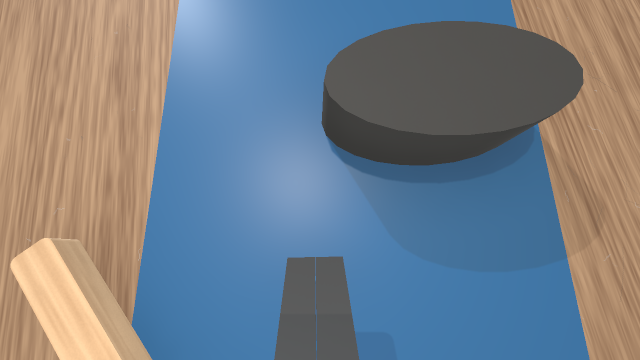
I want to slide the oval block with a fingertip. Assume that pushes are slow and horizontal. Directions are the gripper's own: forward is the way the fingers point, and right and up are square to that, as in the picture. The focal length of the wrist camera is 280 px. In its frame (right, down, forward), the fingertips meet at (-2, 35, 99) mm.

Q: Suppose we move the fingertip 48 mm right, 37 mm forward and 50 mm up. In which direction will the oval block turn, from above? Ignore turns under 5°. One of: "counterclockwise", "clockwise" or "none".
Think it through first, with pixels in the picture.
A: The push goes from (315, 277) to (428, 115).
In the picture, it goes mostly up.
The center of mass is at (435, 99). Projected to the push's height, it's at (449, 81).
The push's line passes through the center of mass.
Pushing up, through the center of mass, slides it with almost no turn.
Answer: none

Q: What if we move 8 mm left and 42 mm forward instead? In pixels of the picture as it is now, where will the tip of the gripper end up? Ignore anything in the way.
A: (299, 218)

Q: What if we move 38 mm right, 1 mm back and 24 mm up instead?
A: (433, 218)

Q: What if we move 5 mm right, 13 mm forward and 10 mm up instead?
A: (327, 231)

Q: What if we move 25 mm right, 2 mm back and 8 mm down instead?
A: (384, 297)

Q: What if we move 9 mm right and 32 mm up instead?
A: (344, 195)
